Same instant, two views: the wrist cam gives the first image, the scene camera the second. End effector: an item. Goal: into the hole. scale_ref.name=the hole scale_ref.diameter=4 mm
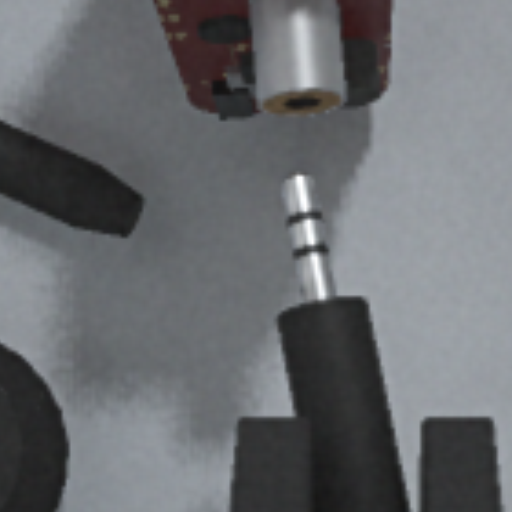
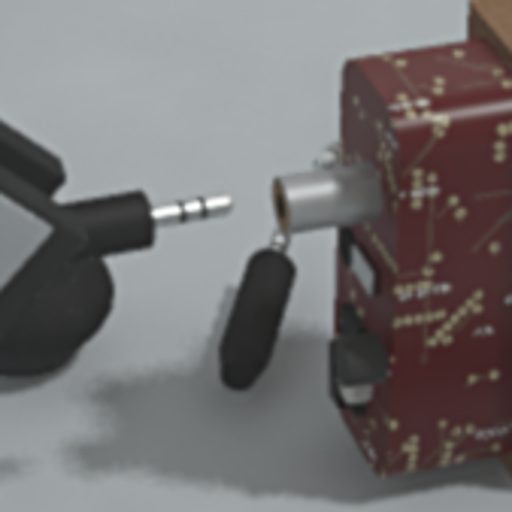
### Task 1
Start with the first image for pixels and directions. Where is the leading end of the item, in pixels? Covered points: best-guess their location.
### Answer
[296, 176]

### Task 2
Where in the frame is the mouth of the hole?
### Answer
[301, 102]

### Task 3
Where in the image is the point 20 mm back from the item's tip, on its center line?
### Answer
[333, 368]

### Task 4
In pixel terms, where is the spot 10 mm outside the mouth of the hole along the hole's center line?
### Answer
[310, 196]

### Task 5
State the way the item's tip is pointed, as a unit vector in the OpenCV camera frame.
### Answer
[-0.19, -0.91, 0.37]

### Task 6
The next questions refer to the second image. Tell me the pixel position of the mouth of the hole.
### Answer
[281, 205]

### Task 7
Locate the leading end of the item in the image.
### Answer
[228, 203]

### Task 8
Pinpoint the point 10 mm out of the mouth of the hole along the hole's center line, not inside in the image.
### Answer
[219, 216]

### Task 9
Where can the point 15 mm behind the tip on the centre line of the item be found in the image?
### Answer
[138, 220]

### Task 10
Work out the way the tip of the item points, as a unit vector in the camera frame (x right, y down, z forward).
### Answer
[0.92, -0.13, 0.36]

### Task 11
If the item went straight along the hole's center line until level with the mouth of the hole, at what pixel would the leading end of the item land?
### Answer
[278, 195]

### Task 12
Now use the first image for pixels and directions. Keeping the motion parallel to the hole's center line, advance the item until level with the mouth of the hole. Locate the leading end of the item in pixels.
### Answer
[289, 100]

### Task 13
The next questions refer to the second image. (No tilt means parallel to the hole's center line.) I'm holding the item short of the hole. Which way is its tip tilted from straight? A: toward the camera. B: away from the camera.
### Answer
B

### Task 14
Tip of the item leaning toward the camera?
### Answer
No

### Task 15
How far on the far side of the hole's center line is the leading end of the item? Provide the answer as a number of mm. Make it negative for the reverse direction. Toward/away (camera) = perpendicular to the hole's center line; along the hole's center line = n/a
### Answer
0.4

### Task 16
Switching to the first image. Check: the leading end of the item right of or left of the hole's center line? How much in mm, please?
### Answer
1.3 mm left

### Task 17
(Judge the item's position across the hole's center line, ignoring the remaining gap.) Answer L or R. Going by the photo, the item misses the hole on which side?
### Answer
L
